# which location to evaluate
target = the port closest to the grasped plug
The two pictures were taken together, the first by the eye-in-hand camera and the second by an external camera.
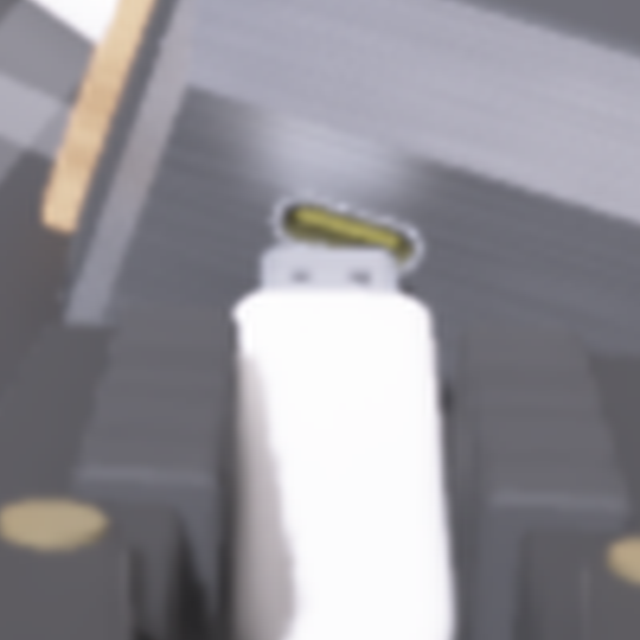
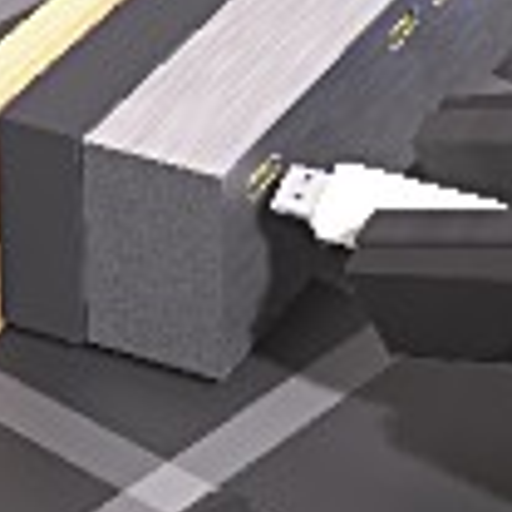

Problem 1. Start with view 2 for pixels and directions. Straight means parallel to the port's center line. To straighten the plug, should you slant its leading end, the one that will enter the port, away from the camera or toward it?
away
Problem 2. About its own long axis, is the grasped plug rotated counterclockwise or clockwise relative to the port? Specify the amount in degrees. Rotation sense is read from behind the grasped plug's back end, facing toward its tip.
counterclockwise, 16°
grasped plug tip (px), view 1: (328, 261)
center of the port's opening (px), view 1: (347, 234)
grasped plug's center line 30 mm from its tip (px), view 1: (341, 586)
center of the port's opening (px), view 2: (263, 177)
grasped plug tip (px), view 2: (282, 187)
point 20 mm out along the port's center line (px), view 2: (391, 211)
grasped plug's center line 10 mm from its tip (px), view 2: (348, 204)
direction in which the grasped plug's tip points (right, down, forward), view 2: [-0.92, -0.24, 0.31]
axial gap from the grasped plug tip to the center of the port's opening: 0.36 cm
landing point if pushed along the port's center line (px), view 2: (259, 181)
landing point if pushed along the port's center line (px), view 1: (329, 230)
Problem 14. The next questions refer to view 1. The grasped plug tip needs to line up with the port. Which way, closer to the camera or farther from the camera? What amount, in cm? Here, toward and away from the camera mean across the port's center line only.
farther, 0.02 cm
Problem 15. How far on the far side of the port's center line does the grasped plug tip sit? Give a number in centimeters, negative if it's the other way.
-0.02
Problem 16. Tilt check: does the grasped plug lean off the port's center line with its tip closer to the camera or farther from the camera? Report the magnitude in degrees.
closer, 3°
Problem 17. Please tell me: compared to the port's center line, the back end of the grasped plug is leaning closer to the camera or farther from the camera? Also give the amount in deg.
farther, 3°
